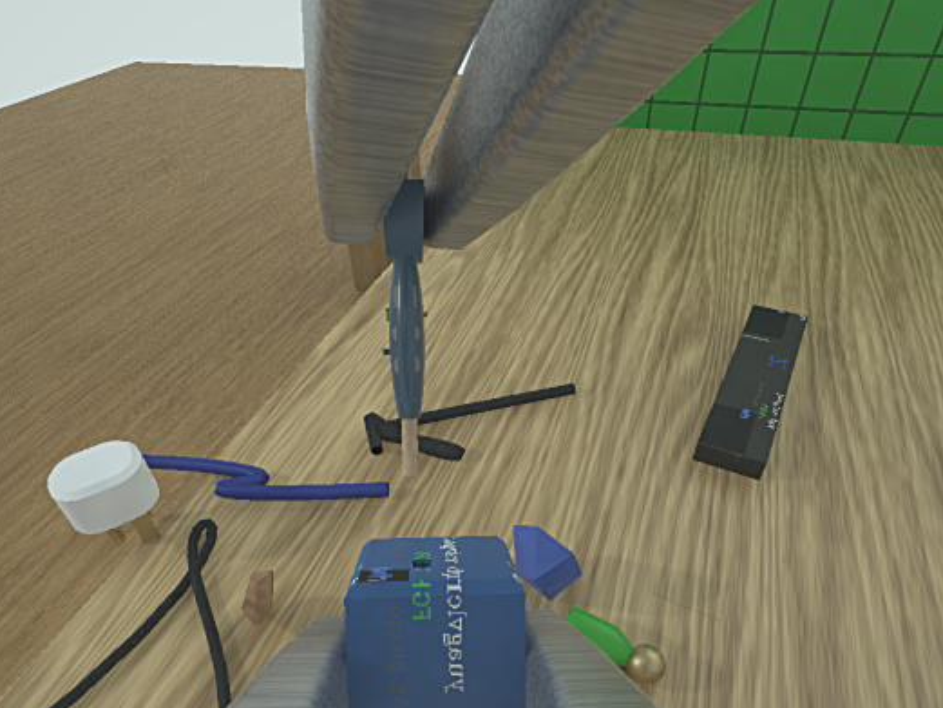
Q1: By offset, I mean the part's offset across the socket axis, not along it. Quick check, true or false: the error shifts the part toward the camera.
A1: False
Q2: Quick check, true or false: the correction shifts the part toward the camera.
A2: True
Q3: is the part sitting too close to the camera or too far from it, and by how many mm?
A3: too far from the camera, 4 mm
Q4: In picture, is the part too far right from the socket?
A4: No
